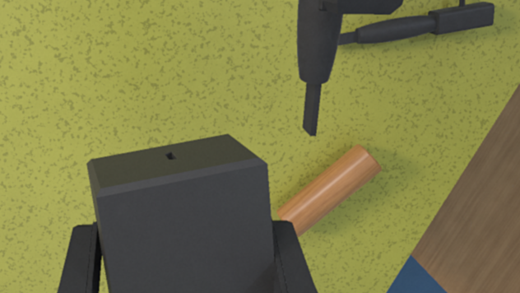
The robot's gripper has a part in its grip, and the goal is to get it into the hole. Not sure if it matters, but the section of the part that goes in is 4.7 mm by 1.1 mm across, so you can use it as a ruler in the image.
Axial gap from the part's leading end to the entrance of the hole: 1.9 mm
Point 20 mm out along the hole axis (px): (159, 64)
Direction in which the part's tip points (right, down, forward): [0.06, 0.84, 0.54]

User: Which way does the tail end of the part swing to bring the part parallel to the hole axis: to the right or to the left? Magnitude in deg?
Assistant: Left, 5 degrees
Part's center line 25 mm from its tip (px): (319, 20)

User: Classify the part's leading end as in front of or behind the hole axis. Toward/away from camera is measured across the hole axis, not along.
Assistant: Behind

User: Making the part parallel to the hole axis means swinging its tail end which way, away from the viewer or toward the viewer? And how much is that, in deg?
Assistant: Away, 16 degrees

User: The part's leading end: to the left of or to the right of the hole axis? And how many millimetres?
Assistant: Right, 29.7 mm

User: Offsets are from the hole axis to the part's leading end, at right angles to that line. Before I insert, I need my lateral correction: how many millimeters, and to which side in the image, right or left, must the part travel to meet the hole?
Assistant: 29.7 mm, left
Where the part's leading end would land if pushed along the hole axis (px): (308, 139)
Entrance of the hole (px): (170, 155)
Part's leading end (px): (308, 131)
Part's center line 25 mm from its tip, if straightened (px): (302, 12)
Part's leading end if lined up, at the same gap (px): (169, 147)
